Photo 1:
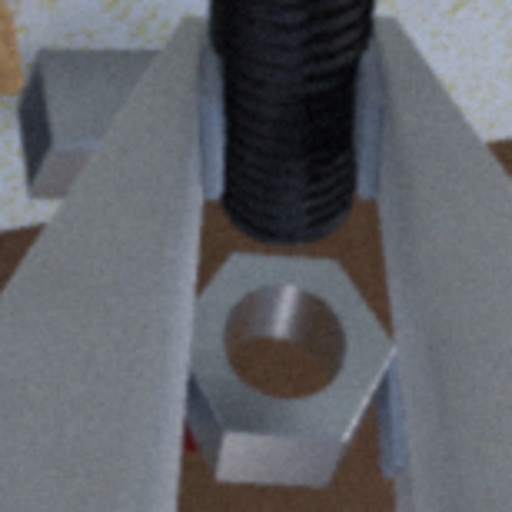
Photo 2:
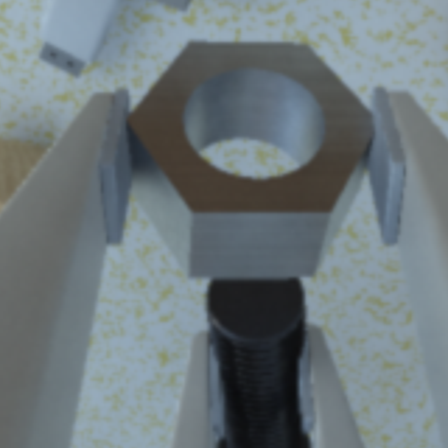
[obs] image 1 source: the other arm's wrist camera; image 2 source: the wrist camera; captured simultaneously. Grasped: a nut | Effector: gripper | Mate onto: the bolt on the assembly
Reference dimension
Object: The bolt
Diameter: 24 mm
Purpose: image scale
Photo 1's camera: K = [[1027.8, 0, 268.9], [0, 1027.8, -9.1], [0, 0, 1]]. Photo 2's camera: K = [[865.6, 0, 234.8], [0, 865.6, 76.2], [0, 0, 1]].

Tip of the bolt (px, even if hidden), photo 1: (285, 189)
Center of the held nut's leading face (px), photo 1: (285, 339)
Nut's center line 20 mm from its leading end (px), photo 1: (272, 389)
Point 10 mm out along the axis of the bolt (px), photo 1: (284, 224)
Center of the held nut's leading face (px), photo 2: (245, 189)
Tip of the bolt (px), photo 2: (255, 295)
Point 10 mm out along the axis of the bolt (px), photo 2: (253, 272)
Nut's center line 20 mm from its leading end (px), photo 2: (254, 121)
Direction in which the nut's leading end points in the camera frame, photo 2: [-0.07, 0.68, 0.73]
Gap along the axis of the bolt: 44.8 mm
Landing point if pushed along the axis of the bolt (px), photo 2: (252, 307)
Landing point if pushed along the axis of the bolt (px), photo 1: (290, 205)
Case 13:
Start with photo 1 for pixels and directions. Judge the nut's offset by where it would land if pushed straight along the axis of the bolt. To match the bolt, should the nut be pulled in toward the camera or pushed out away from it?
Pushed out
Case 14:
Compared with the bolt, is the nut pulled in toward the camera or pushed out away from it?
Pulled in
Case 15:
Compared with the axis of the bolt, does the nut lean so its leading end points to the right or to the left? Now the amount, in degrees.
Right, 6 degrees
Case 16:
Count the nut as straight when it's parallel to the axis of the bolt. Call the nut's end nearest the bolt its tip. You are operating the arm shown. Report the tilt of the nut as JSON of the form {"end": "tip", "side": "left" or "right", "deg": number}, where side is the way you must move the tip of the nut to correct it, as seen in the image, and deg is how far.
{"end": "tip", "side": "left", "deg": 6}
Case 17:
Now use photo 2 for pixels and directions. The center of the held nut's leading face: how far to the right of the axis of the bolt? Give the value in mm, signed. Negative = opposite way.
-0.7
